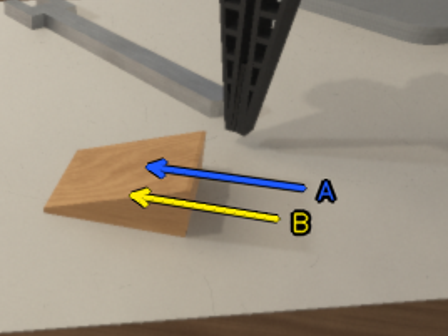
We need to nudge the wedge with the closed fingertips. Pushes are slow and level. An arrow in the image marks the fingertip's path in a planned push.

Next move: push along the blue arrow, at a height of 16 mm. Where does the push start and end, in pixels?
From [303, 188] to [149, 166]

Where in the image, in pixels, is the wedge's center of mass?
[144, 180]

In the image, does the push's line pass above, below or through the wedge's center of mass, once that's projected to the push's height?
Through it

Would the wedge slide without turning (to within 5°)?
Yes.
